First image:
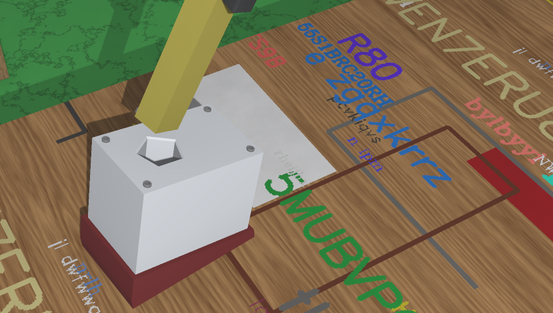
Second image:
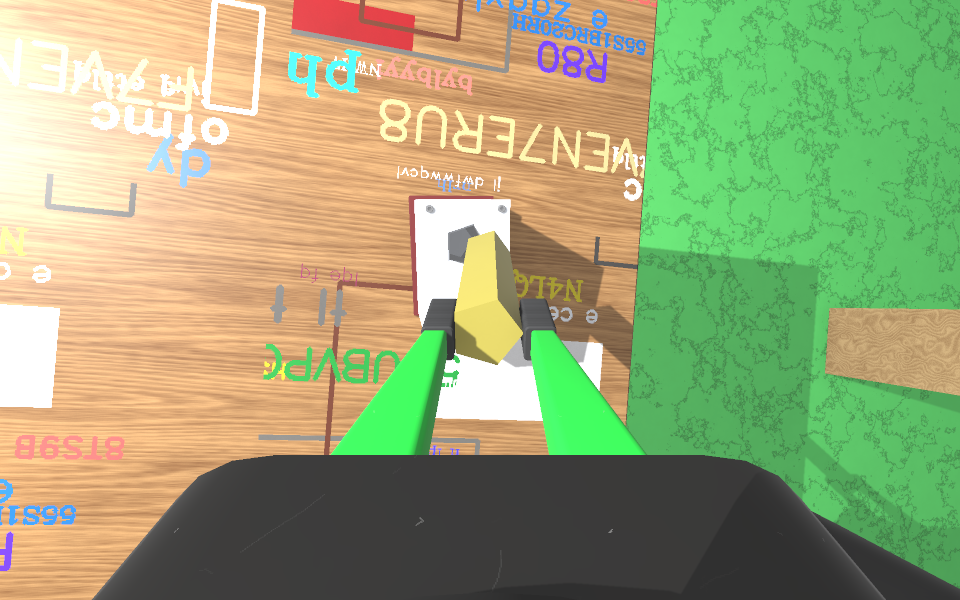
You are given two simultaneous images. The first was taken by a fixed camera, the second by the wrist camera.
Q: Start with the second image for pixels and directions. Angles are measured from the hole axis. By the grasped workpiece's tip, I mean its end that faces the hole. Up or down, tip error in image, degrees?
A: Up 9°
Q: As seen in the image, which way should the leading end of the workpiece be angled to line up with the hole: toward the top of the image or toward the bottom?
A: bottom
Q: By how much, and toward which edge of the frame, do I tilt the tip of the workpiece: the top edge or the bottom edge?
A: 9° toward the bottom edge
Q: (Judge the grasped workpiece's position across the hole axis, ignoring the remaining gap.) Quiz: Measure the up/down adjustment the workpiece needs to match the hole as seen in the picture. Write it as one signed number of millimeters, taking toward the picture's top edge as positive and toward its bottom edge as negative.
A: +1.7 mm
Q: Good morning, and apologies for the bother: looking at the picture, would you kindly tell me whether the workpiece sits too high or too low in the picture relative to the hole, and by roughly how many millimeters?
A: Too low, by 1.7 mm
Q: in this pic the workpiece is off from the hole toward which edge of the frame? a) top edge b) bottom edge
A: b
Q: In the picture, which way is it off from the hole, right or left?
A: right
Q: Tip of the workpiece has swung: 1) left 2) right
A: 2
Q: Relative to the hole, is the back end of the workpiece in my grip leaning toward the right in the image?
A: No
